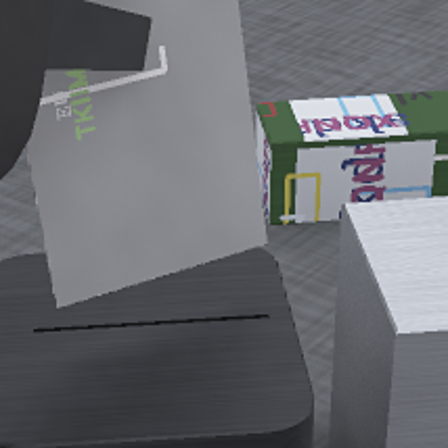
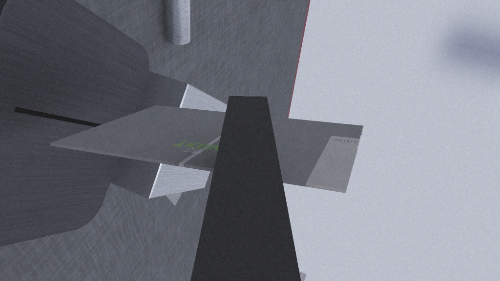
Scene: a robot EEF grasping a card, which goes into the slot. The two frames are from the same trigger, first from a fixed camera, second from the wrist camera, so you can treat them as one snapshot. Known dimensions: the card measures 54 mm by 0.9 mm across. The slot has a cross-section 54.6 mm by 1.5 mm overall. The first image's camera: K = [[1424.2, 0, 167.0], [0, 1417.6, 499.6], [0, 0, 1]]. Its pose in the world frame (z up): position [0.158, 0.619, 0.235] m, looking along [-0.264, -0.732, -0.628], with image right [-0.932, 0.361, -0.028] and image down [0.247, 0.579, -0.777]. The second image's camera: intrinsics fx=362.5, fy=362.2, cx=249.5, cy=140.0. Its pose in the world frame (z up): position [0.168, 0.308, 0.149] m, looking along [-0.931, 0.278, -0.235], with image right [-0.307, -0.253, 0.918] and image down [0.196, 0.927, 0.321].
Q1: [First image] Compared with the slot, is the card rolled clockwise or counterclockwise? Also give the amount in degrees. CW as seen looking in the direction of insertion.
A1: counterclockwise, 23°
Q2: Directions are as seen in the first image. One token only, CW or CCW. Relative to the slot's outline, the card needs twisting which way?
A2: CW
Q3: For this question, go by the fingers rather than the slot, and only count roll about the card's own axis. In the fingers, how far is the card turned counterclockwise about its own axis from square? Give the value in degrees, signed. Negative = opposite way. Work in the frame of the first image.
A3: -25
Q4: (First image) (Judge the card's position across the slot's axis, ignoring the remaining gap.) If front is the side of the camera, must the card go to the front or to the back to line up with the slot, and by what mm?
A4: To the front, 4 mm.
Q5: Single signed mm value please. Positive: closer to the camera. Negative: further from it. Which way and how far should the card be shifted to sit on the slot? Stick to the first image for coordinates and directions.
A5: 4
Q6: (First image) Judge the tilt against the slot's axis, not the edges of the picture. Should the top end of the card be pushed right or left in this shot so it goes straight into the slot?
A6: Right.
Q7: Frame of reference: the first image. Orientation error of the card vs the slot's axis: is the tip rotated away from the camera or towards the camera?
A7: towards
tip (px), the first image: [164, 275]
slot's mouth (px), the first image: [151, 323]
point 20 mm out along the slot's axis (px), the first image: [148, 246]
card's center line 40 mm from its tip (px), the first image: [137, 100]
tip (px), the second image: [112, 121]
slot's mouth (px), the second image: [79, 121]
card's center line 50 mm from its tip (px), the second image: [239, 137]
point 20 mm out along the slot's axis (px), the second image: [125, 139]
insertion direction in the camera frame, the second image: [-0.92, -0.32, 0.24]
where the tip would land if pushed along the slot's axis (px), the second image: [89, 113]
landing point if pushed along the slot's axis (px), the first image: [166, 313]
